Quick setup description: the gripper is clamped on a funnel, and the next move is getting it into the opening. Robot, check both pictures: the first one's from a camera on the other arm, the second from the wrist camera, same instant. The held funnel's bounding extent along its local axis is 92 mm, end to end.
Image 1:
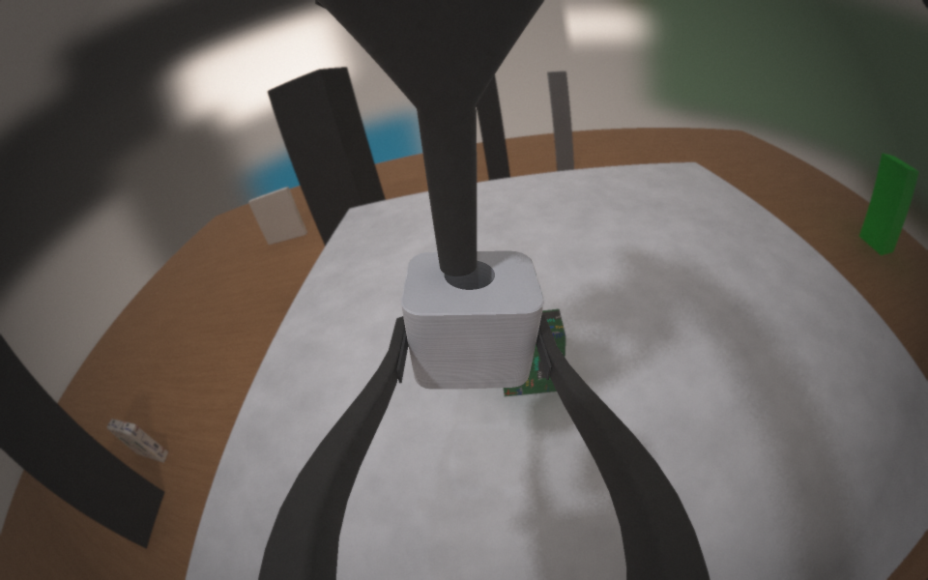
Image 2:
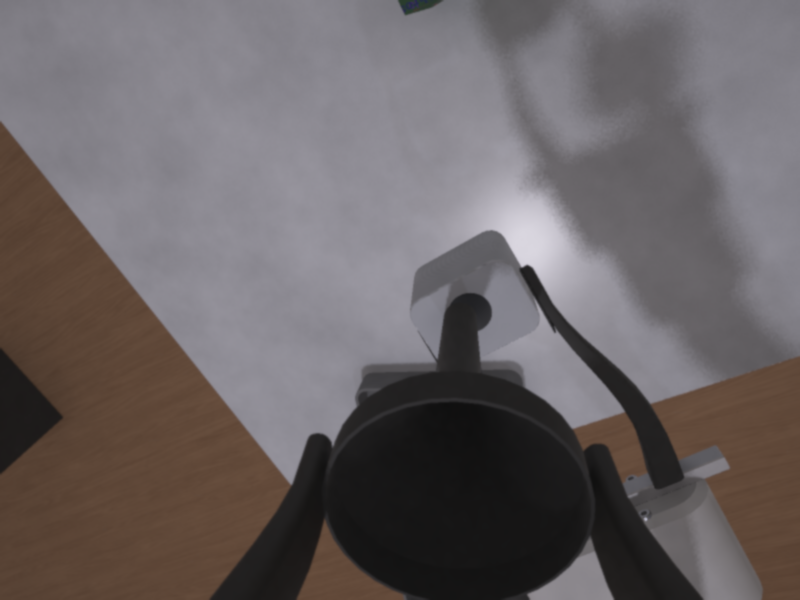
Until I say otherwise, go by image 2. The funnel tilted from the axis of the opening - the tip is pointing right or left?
right
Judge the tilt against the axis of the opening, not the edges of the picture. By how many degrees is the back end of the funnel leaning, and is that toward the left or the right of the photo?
2.0°, toward the left.
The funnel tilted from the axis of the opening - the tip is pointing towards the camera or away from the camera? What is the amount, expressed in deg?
towards, 1.9°
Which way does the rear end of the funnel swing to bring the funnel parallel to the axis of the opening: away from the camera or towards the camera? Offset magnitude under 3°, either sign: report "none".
none
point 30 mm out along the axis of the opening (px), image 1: (469, 179)
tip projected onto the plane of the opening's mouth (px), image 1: (458, 271)
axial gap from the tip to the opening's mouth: 2 mm
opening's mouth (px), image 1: (469, 274)
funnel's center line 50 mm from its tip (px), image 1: (445, 93)
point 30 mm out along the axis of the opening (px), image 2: (473, 353)
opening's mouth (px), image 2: (470, 313)
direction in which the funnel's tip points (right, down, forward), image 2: [0.10, -0.43, 0.90]
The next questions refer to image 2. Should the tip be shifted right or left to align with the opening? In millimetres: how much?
right, 4 mm
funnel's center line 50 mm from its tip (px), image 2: (458, 399)
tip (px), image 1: (458, 265)
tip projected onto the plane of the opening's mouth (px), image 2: (459, 314)
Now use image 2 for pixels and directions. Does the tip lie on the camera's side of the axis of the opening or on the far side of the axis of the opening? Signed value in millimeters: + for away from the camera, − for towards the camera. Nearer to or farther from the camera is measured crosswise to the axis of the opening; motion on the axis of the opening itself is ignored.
0
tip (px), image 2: (460, 317)
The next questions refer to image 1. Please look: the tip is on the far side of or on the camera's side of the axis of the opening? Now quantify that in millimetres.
far side, 1 mm
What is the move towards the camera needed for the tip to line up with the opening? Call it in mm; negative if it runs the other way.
1
